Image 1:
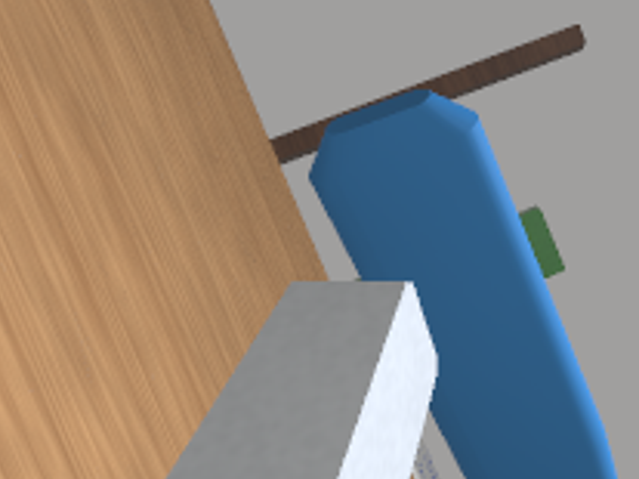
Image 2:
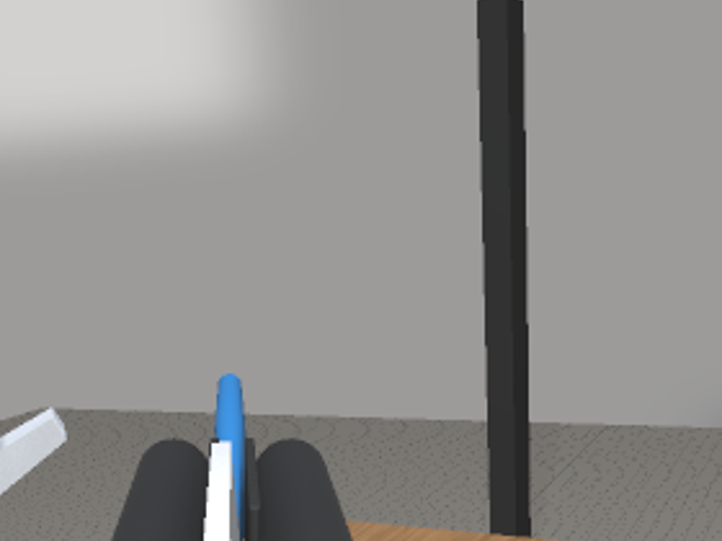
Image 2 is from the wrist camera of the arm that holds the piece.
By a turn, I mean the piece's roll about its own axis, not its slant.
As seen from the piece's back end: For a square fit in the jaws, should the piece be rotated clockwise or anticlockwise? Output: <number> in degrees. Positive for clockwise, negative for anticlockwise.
+5

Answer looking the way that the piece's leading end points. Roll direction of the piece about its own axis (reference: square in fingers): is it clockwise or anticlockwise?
anticlockwise

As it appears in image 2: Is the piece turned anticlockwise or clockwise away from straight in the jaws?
anticlockwise

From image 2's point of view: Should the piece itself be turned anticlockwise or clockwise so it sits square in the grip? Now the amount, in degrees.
clockwise, 5°
